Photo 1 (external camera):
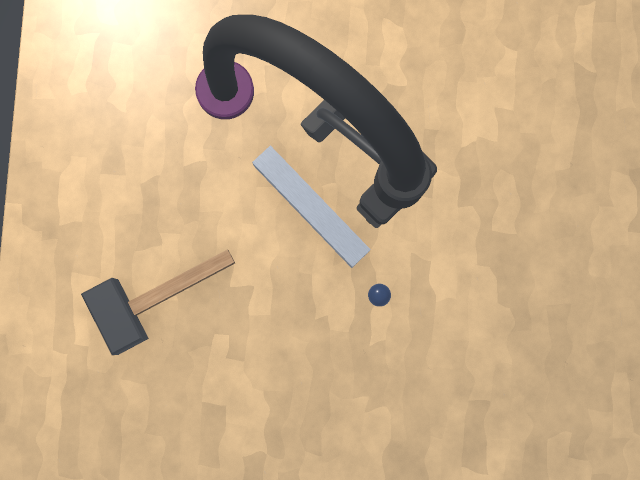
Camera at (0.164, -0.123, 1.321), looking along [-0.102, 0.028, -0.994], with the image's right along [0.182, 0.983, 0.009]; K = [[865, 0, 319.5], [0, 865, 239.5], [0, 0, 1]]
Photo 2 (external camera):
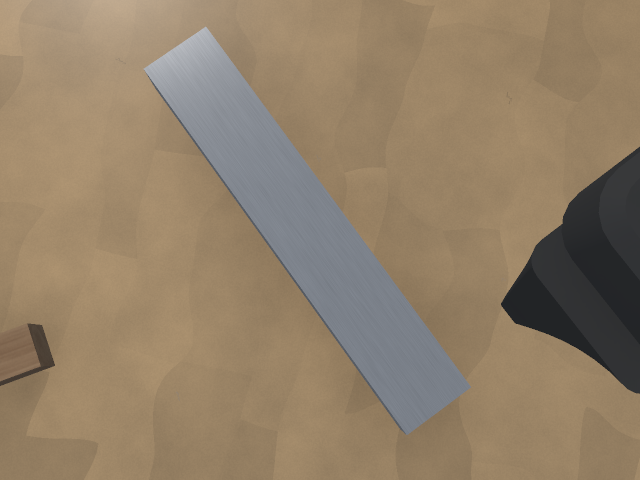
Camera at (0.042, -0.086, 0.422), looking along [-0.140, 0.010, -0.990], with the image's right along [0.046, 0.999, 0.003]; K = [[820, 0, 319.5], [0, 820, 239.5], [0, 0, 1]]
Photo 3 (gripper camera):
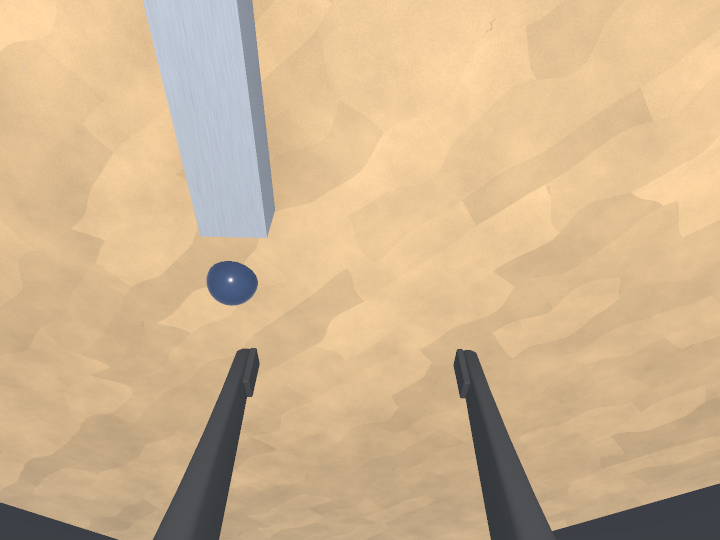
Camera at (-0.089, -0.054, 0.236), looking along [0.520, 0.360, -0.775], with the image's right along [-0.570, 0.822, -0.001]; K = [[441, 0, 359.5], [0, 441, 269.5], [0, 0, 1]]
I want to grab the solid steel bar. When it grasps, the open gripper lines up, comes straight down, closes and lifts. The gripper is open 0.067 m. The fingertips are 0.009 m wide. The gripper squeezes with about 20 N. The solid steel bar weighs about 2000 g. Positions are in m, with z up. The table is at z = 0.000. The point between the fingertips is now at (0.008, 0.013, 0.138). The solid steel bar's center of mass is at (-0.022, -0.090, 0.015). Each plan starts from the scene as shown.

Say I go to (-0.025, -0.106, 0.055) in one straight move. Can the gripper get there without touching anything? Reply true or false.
true

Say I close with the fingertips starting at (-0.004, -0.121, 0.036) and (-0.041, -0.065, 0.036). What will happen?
The fingers miss it, and close on air.
